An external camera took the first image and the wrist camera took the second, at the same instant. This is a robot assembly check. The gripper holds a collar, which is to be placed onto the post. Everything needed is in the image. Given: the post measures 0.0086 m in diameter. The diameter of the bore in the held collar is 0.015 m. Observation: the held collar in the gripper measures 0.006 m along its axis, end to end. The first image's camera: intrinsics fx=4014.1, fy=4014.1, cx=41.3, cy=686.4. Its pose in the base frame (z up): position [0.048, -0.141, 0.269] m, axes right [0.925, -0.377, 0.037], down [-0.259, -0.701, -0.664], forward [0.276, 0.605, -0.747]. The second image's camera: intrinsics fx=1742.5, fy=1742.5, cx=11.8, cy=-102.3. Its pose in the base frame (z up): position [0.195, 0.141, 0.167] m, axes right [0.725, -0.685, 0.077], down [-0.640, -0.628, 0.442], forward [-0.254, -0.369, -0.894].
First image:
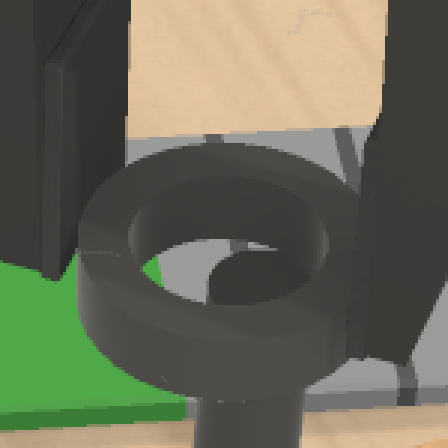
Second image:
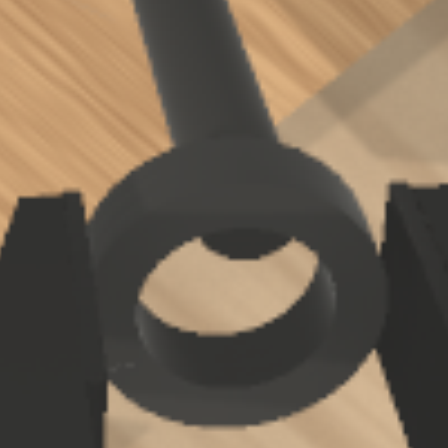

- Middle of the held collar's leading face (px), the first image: (224, 302)
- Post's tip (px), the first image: (263, 286)
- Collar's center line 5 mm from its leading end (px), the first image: (227, 253)
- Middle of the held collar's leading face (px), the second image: (223, 258)
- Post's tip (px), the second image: (249, 216)
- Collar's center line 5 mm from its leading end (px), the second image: (233, 299)
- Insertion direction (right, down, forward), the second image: [-0.08, -0.44, 0.89]
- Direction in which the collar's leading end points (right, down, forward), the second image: [-0.04, -0.43, 0.90]
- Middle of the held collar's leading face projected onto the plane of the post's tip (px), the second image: (222, 253)
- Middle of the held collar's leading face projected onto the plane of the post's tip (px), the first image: (224, 308)

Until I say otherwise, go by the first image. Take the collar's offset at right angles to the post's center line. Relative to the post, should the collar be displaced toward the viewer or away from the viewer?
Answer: Away from the viewer

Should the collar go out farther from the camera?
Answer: Yes

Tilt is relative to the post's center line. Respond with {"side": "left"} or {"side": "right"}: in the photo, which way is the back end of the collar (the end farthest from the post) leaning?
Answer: {"side": "left"}

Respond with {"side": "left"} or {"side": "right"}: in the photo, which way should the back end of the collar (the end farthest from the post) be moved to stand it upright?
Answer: {"side": "right"}

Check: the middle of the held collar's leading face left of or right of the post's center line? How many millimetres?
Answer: 3 mm left
